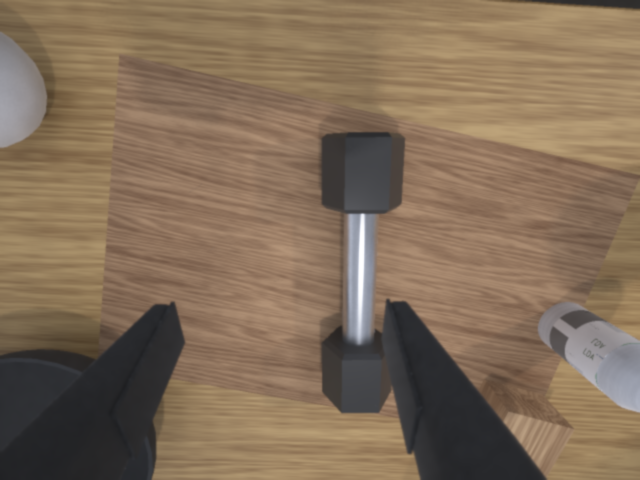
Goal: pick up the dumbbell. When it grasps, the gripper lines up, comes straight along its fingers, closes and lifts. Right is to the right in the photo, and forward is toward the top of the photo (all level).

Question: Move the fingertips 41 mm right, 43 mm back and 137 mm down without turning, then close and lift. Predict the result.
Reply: It slips out of the fingers as they lift.
